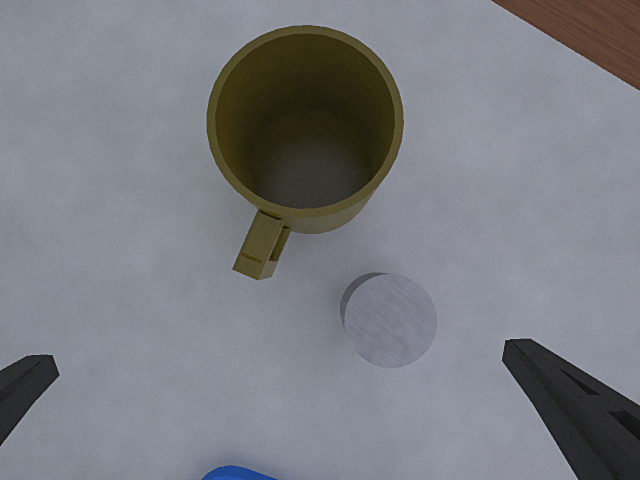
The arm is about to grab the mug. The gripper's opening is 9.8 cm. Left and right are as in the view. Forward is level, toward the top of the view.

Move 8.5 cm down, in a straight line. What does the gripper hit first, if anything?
Nothing
